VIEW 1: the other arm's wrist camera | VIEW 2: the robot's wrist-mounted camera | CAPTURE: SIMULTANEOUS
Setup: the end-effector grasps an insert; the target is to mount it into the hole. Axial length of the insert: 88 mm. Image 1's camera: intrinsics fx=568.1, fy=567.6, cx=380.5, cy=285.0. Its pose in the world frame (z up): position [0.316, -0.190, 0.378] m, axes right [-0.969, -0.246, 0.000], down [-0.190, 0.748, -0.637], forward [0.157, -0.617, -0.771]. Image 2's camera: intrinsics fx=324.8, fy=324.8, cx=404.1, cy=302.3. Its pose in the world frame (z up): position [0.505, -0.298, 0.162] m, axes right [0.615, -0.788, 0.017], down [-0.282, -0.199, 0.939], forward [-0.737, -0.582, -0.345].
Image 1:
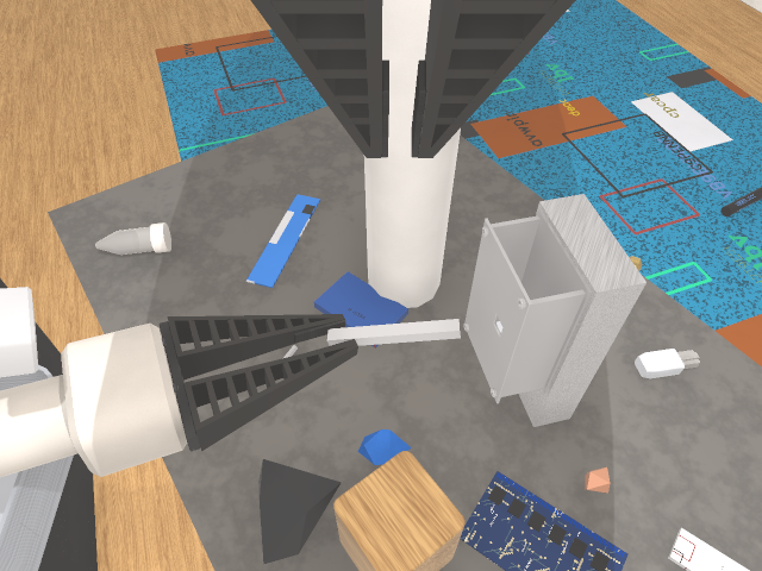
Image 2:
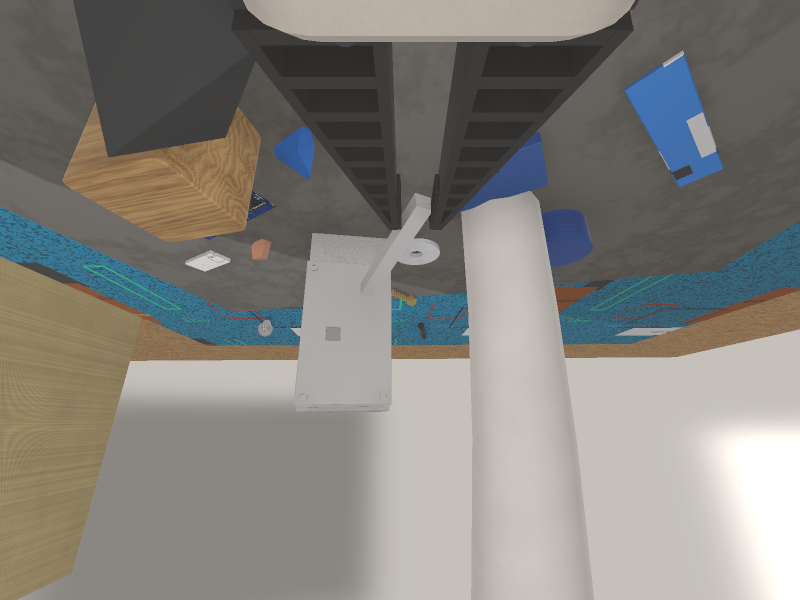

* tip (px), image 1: (459, 328)
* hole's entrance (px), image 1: (498, 325)
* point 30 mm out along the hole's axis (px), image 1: (449, 335)
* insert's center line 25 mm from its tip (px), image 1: (421, 331)
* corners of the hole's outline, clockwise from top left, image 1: (496, 314), (502, 327), (499, 336), (493, 323)
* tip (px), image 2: (366, 289)
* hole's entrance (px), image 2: (332, 333)
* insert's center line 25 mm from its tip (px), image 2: (379, 270)
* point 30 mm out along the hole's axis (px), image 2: (331, 321)
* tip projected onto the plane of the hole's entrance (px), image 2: (365, 296)
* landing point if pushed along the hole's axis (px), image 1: (478, 324)

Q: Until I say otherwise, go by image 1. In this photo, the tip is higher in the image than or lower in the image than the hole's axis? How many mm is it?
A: 3 mm higher

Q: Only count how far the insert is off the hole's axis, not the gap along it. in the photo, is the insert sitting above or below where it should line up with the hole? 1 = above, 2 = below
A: 1

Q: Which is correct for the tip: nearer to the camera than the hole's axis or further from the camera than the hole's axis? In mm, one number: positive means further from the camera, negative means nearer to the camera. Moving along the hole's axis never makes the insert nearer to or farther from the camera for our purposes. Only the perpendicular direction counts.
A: 37

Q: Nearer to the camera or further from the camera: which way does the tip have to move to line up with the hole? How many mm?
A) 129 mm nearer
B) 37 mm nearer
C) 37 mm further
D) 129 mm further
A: B

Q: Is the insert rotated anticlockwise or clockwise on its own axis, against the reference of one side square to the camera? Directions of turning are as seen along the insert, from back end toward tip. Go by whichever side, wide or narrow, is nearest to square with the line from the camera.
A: anticlockwise

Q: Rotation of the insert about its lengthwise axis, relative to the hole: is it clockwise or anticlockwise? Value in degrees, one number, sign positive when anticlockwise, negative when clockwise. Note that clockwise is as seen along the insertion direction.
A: 0

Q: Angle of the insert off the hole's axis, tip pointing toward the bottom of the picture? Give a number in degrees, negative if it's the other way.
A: 7

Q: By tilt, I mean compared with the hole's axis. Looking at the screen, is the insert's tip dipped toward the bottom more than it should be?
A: Yes

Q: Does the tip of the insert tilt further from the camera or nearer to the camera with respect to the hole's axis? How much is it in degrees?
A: 17° nearer
